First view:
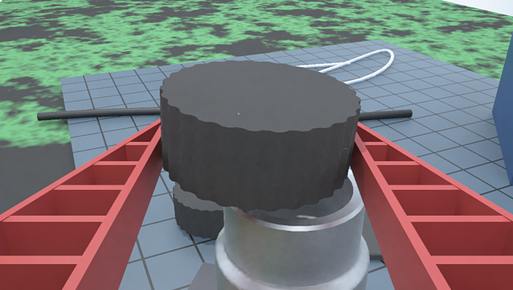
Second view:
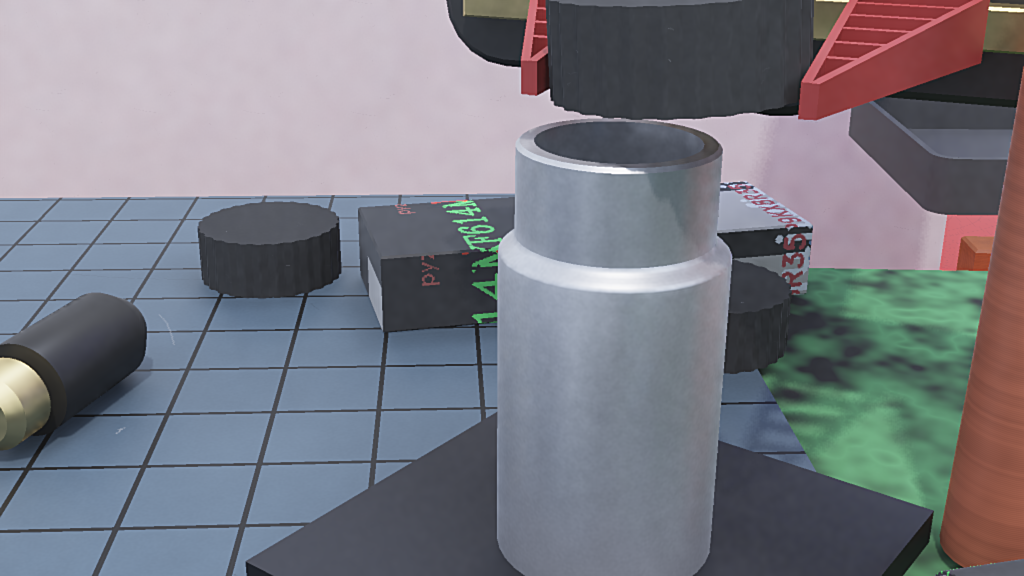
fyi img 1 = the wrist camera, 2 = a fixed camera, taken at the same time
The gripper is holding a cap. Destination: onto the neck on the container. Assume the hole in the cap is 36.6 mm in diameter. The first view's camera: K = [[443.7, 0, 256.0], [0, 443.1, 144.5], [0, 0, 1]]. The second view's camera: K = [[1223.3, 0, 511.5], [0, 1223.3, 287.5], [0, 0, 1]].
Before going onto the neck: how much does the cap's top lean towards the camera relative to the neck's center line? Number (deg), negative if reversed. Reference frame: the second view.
-1.1
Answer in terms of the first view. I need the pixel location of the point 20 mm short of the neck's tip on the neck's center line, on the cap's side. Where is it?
[297, 108]
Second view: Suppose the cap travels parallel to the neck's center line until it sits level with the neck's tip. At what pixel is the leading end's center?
[676, 143]
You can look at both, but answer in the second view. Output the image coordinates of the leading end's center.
[679, 92]
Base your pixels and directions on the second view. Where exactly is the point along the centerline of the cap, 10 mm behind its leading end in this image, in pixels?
[678, 30]
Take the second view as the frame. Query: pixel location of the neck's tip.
[618, 141]
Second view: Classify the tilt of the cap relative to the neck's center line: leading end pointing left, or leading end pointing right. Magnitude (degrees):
right, 4.1 degrees
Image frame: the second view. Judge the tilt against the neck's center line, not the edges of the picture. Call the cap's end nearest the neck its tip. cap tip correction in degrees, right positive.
-4.1
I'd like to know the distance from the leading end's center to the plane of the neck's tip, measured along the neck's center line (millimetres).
8.6 mm
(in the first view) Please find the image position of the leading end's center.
[255, 157]
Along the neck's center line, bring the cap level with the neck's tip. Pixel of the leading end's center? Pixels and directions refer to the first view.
[255, 188]
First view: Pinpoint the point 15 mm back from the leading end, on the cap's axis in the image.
[260, 96]
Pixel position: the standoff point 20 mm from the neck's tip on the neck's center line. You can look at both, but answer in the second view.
[623, 20]
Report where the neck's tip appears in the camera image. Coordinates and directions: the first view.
[294, 184]
